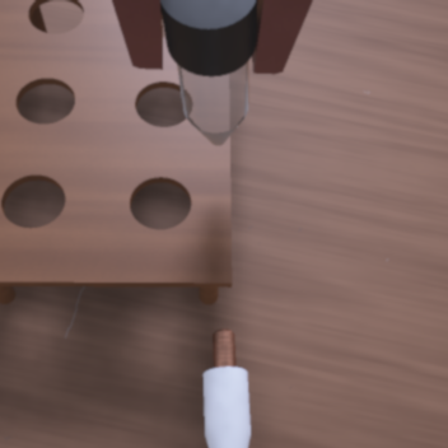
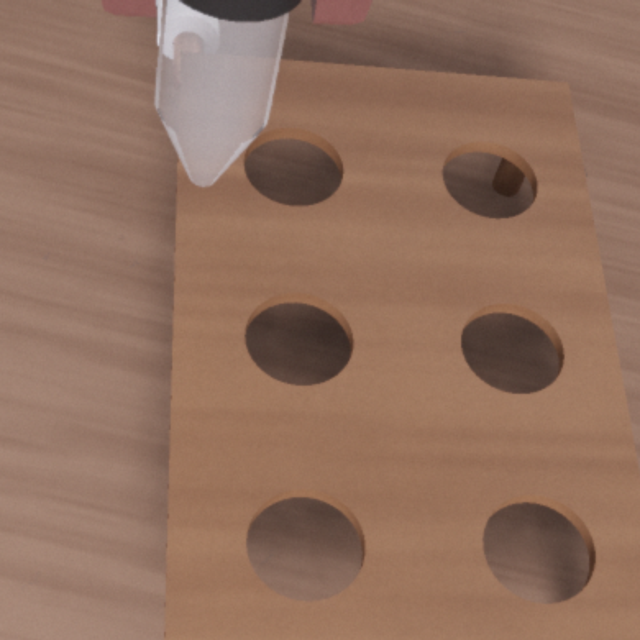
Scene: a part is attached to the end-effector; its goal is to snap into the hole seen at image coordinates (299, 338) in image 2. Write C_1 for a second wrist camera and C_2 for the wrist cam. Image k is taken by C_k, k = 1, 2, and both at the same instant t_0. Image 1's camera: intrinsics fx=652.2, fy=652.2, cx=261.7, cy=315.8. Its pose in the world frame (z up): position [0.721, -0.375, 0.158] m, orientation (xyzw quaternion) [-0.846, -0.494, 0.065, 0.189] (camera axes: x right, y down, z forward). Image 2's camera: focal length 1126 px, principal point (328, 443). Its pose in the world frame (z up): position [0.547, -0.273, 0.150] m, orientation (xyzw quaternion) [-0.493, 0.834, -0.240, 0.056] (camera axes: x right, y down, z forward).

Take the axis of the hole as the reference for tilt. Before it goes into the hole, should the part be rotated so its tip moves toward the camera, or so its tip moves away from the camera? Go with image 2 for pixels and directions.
It should be rotated so its tip moves away from the camera.

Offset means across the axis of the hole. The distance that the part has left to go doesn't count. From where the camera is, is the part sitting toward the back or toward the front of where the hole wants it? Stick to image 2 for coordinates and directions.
back

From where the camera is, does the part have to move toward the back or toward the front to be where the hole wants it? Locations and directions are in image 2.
front

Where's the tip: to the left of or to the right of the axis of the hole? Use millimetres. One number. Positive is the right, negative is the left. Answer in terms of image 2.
-16.1

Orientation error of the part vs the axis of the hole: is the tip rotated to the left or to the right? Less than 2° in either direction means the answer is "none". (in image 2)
Left

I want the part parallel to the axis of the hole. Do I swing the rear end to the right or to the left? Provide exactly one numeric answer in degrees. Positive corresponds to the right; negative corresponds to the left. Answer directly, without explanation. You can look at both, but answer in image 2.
-3
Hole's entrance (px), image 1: (163, 104)
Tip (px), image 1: (218, 139)
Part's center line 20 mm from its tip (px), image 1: (214, 84)
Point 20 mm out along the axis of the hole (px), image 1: (158, 45)
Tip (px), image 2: (202, 176)
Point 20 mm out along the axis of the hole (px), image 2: (319, 250)
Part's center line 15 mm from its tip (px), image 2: (214, 91)
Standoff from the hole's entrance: 10.0 mm
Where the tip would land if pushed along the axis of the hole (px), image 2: (199, 223)
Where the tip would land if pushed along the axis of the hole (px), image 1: (217, 164)

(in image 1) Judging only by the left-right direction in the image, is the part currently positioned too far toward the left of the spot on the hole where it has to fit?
No

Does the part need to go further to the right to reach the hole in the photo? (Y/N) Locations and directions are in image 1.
N
